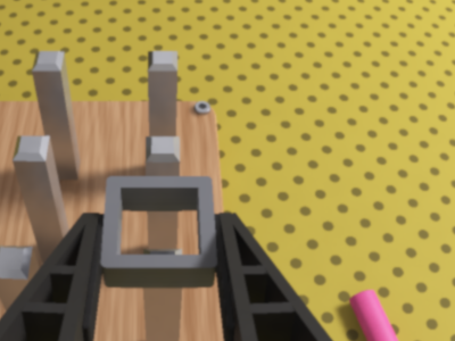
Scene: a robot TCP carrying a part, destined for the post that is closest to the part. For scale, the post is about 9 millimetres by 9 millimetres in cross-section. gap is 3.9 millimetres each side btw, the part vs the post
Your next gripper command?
It's lined up and straight, so push it straight on.
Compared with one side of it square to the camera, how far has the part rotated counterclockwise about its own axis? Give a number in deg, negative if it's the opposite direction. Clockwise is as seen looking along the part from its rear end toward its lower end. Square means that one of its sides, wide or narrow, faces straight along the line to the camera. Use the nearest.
-0.7
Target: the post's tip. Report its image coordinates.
[162, 261]
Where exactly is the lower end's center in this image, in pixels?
[159, 242]
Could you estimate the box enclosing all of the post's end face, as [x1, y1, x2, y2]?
[149, 250, 175, 272]
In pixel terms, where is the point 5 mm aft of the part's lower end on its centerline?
[159, 230]
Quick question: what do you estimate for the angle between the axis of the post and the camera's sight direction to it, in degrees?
30.1°
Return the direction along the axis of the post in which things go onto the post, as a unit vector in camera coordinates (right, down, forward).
[0.00, 0.72, 0.70]
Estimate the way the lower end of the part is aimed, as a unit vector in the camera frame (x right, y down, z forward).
[0.00, 0.72, 0.70]
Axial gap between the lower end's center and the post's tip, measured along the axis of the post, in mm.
6.6 mm
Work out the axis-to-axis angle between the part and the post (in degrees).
0.1°
